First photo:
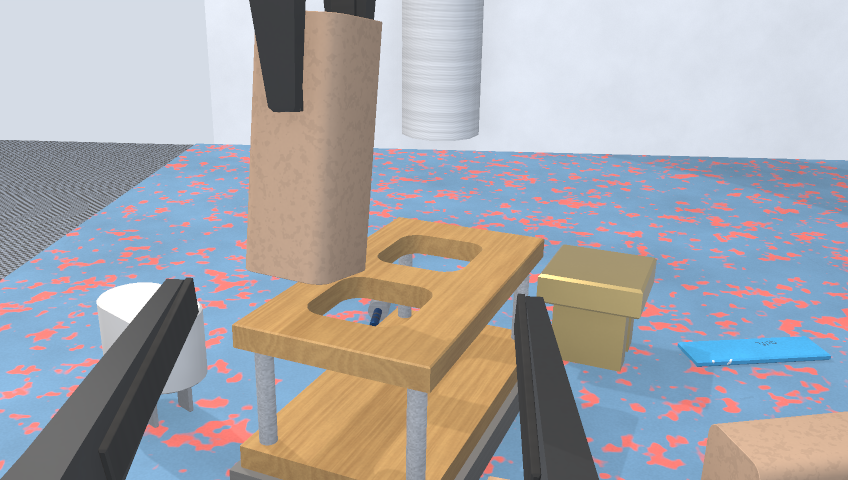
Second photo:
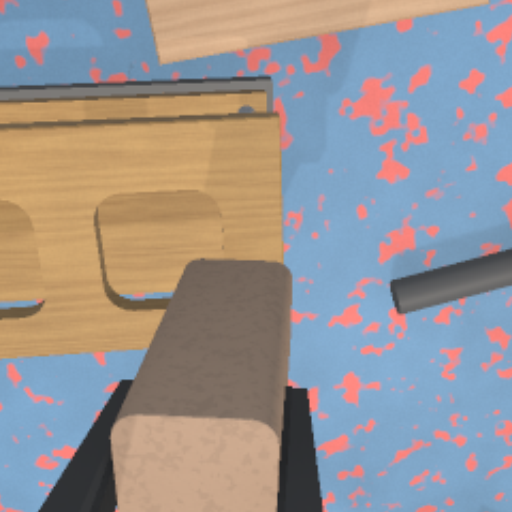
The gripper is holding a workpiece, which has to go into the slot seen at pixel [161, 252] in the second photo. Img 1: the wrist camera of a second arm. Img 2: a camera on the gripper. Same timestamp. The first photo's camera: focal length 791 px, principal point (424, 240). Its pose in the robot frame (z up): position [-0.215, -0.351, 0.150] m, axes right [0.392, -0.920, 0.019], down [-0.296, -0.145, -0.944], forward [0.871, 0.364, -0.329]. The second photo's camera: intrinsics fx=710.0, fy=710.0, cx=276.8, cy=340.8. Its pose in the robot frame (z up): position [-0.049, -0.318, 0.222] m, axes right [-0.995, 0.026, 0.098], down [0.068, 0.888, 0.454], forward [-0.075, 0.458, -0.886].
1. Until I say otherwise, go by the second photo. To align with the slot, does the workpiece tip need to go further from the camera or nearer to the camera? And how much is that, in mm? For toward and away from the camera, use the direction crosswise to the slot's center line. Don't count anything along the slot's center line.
Nearer, 8.6 mm
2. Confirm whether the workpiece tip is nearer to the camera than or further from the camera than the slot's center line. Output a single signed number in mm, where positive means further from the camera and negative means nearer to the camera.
8.6
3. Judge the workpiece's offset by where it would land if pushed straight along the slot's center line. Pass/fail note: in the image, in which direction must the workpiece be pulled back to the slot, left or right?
Left
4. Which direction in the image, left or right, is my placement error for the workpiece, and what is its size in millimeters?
Right, 17.4 mm
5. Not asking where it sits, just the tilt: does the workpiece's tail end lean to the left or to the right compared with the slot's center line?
Left
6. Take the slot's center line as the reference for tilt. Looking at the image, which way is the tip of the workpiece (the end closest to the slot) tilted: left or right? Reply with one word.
right
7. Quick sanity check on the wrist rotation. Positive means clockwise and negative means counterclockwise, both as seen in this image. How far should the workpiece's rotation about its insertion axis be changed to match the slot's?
-2.6°
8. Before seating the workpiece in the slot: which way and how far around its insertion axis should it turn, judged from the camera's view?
counterclockwise 2.6°
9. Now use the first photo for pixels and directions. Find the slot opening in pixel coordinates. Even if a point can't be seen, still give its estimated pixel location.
(371, 300)
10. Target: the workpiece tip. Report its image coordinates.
(306, 268)
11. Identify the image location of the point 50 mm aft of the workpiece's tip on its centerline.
(317, 69)
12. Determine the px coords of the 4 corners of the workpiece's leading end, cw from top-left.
(238, 269), (294, 253), (371, 268), (321, 287)
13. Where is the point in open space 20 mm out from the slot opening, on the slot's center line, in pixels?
(371, 231)
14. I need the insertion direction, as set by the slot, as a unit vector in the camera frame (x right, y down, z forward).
[-0.02, 0.94, 0.33]
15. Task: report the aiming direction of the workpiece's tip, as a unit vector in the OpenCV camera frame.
[-0.08, 0.98, 0.20]
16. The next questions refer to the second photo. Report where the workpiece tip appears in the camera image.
(237, 310)
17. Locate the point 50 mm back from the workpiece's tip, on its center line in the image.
(207, 437)
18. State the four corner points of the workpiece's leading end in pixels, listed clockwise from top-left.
(182, 257), (293, 261), (290, 359), (186, 355)
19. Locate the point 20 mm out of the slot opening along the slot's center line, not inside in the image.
(157, 285)
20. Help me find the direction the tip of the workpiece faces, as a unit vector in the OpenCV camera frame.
[0.05, -0.45, 0.89]
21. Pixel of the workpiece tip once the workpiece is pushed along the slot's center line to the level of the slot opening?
(235, 287)
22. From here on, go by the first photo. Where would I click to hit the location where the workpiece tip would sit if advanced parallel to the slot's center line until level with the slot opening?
(308, 316)
